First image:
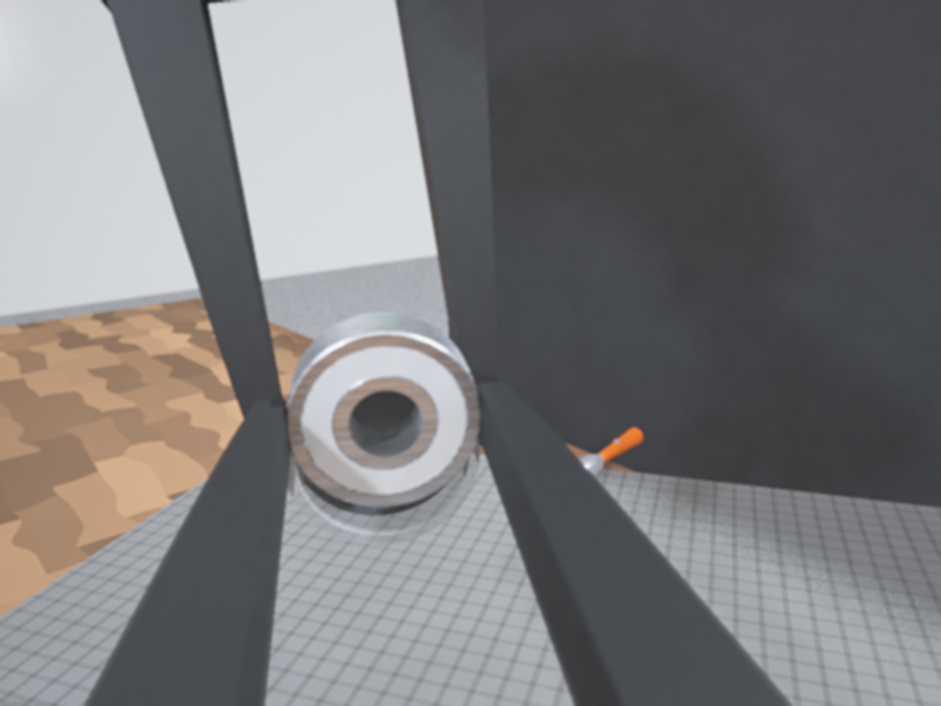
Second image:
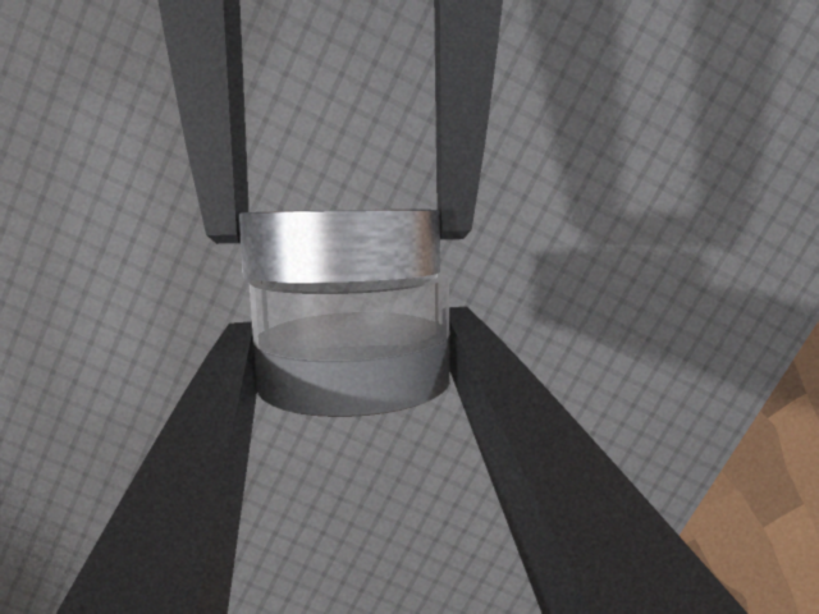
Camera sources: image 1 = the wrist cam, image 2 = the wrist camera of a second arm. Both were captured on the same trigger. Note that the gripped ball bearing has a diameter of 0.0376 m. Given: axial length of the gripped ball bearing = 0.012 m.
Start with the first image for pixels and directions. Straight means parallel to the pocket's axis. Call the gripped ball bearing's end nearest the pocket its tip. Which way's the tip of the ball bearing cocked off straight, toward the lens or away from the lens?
Toward
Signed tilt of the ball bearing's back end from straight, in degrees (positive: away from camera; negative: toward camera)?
+4°
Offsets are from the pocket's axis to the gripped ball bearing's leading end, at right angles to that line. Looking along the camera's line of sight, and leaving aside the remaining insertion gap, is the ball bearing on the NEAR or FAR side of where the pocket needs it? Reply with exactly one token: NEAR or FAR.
NEAR
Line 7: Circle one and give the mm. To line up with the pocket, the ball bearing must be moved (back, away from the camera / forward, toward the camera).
Back, away from the camera, 15.1 mm
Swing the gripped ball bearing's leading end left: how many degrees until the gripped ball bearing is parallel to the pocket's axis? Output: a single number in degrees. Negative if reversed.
1
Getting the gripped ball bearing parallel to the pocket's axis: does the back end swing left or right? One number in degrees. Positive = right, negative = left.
1
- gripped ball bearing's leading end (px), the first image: (382, 398)
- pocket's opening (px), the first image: (383, 459)
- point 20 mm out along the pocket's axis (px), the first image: (390, 504)
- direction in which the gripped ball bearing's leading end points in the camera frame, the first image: [-0.16, -0.36, 0.92]
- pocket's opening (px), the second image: (350, 276)
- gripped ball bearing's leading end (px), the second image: (342, 273)
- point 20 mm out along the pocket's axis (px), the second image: (346, 182)
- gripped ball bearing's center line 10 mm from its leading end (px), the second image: (341, 220)
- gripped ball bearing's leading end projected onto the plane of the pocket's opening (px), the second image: (343, 288)
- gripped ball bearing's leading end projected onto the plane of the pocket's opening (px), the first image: (381, 393)
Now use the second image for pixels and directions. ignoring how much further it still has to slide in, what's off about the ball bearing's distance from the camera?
it's too close
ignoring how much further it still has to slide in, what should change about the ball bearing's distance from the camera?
make it farther
